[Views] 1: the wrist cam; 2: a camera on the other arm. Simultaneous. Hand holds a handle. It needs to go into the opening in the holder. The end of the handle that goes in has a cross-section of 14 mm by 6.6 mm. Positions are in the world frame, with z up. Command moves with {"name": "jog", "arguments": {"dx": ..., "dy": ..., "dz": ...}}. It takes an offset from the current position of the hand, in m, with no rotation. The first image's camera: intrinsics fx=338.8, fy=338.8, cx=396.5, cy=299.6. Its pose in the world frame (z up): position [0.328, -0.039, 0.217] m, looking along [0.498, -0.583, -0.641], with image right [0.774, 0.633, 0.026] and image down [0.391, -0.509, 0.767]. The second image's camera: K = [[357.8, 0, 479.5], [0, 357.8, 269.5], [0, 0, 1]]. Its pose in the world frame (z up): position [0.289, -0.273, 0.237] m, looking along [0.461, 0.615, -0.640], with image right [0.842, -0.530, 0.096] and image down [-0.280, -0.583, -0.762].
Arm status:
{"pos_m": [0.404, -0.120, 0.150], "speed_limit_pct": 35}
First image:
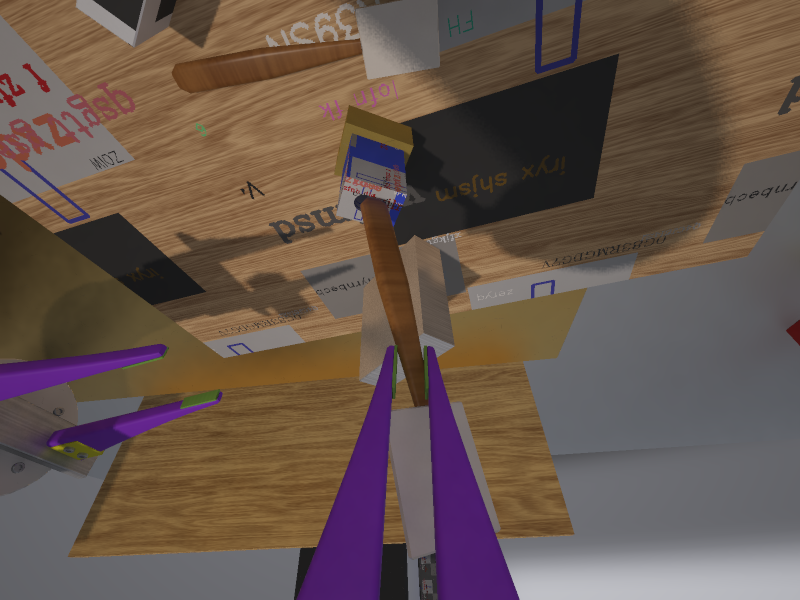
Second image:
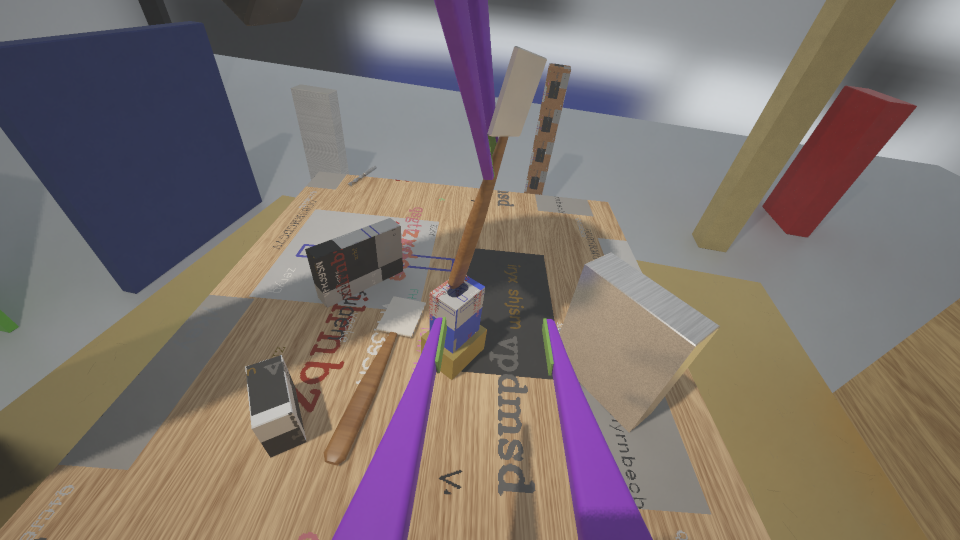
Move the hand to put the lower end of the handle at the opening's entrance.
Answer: {"name": "jog", "arguments": {"dx": 0.001, "dy": -0.003, "dz": -0.001}}
